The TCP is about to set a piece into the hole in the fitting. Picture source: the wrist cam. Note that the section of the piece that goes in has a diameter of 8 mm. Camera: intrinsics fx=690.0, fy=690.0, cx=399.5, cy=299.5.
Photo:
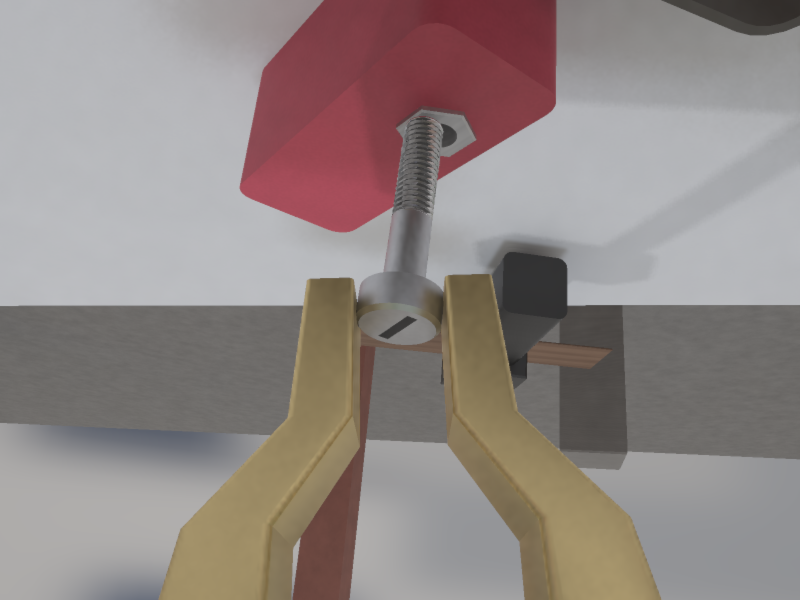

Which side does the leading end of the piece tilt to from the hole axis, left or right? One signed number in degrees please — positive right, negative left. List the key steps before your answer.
Leading end at [424, 128]
30 mm back along its center line: [407, 251]
If it were straight, that would be at [412, 260]
The difference has a component of 5.7 px left
At about 5.35 px/mm, that's 5.7 / 5.35 = 1.1 mm
Its rear end leans asin(1.1 / 30) = 2° that way, so its leading end points right
So: 2

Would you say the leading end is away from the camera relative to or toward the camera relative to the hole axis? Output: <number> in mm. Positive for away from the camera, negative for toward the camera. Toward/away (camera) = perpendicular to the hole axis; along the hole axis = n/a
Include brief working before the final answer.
Leading end at [424, 128], hole at [436, 135]
Gap along the axis ≈ 2.6 mm
Pushed straight in, it lands at [425, 118]
Its miss has a component of 16.6 px toward the camera
Scale that way ≈ 2.88 px/mm
Offset = 16.6 / 2.88 = 5.8 mm
So: -5.8

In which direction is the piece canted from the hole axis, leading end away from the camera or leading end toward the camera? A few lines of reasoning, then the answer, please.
Leading end at [424, 128]
30 mm back along its center line: [407, 251]
If it were straight, that would be at [412, 260]
The difference has a component of 8.1 px toward the camera
At about 2.3 px/mm, that's 8.1 / 2.3 = 3.5 mm
Its rear end leans asin(3.5 / 30) = 7° that way, so its leading end points away from the camera
So: Away

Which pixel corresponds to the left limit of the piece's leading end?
[405, 126]

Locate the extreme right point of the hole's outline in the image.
[457, 137]

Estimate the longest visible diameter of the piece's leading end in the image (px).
37 px

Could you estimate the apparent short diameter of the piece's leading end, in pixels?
26 px

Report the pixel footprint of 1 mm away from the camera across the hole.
2.8

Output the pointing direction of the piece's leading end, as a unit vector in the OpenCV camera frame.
[0.12, -0.87, 0.47]
